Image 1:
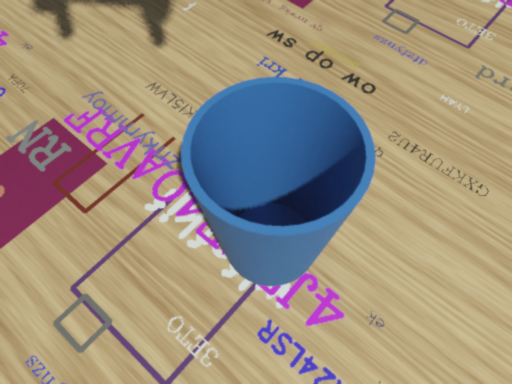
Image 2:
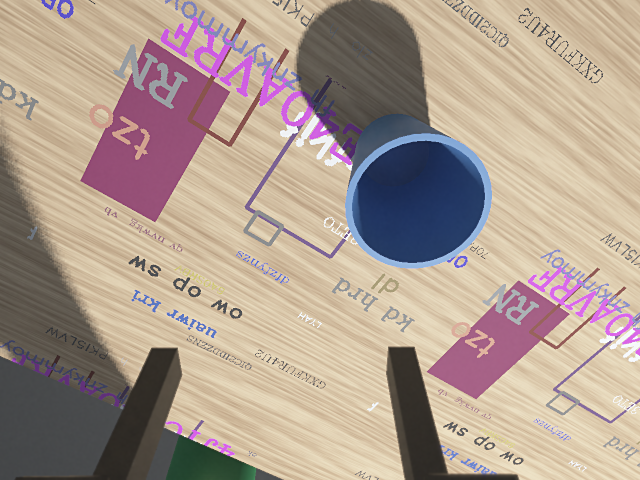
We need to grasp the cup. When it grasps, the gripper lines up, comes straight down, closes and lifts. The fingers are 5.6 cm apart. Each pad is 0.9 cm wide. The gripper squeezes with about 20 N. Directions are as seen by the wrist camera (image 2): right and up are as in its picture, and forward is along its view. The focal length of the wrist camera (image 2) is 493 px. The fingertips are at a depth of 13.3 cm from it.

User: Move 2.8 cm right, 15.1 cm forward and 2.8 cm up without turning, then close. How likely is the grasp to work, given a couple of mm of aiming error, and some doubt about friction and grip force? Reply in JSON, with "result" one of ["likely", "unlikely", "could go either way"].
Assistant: {"result": "unlikely"}

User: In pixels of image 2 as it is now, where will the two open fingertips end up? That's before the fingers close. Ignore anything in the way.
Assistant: (302, 248) and (400, 248)

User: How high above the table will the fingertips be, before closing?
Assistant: 6.8 cm

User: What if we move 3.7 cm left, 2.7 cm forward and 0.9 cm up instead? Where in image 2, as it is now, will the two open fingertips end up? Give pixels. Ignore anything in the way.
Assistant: (90, 314) and (261, 313)

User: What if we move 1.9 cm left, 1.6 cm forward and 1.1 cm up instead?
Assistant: (133, 311) and (318, 310)

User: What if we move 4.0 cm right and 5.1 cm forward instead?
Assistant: (326, 327) and (475, 326)

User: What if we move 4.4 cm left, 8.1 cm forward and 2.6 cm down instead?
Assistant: (132, 376) and (261, 375)

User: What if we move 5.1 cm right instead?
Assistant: (370, 361) and (576, 360)

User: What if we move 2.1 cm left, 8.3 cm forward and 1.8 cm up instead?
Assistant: (185, 273) and (312, 273)

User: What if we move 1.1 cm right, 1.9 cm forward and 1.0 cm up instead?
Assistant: (232, 314) and (414, 313)
